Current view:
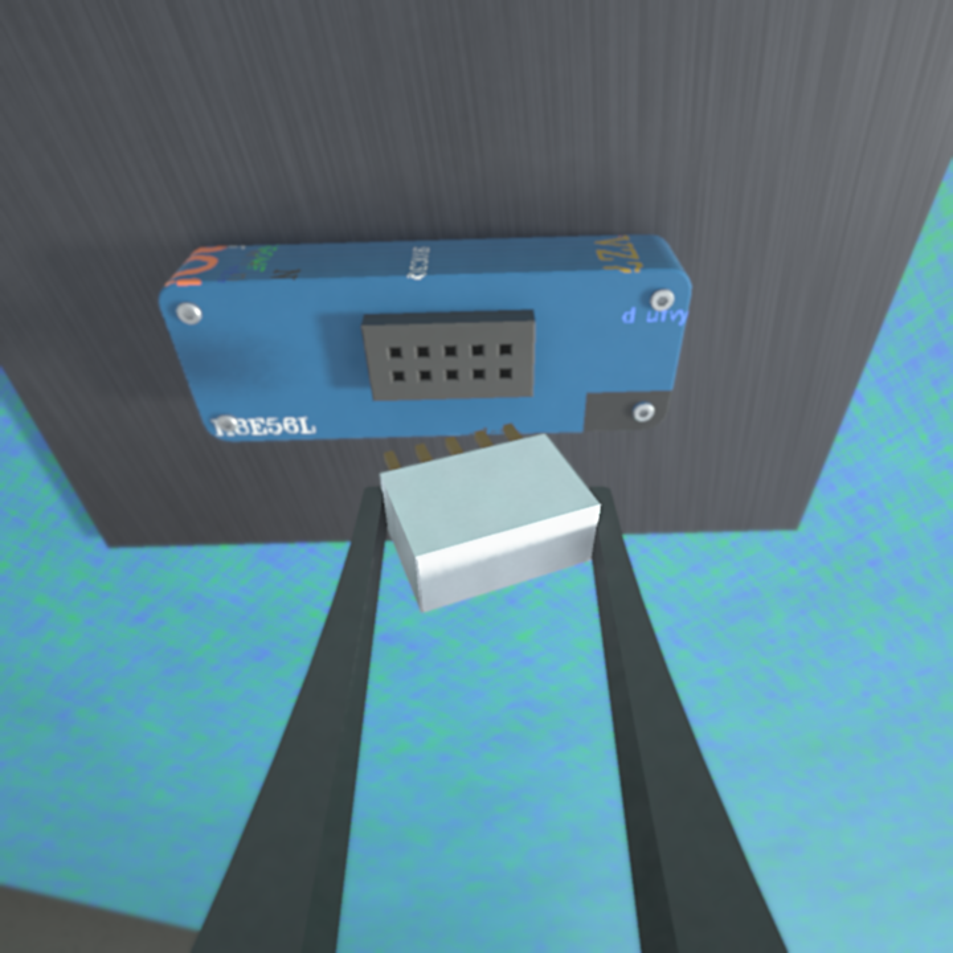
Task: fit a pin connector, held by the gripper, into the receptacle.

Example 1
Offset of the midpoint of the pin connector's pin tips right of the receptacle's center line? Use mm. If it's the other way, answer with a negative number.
0.7
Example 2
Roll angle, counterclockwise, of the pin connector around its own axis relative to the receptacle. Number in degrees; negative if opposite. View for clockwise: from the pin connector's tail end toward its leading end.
-1
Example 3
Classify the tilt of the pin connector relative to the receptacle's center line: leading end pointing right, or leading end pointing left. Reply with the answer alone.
Left
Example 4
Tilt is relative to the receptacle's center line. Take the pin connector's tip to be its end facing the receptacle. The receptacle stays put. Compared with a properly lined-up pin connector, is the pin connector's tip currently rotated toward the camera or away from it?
The tip is rotated 2° away from the camera.
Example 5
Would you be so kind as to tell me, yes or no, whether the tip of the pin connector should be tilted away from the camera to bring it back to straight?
No
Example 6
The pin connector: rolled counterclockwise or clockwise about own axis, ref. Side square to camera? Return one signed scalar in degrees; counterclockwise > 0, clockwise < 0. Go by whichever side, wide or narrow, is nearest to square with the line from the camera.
-21
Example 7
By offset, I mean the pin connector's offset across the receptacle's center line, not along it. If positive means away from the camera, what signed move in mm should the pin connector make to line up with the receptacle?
-3.7 mm
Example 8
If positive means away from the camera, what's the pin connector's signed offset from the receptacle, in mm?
+3.7 mm
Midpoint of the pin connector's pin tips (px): (450, 453)
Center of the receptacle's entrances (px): (450, 364)
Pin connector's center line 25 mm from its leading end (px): (510, 558)
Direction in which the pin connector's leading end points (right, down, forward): [-0.37, -0.60, 0.71]
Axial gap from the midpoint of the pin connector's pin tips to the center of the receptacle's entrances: 22.2 mm
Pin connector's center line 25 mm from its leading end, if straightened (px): (445, 568)
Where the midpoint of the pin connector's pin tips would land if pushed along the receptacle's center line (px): (453, 381)
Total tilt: 21°
